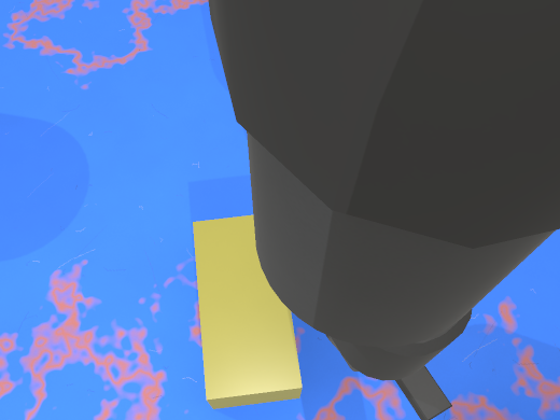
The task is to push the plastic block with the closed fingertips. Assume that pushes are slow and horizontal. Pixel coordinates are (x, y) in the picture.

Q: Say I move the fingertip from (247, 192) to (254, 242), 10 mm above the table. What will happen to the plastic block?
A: It slides along with almost no turn.
